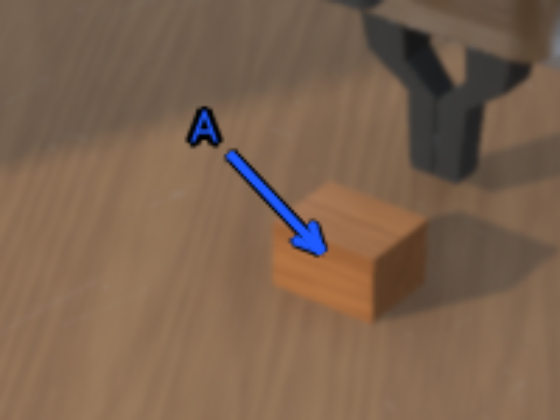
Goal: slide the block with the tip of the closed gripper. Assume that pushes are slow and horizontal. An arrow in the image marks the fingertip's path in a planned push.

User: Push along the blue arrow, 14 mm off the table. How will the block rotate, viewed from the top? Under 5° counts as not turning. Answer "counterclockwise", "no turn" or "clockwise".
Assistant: counterclockwise
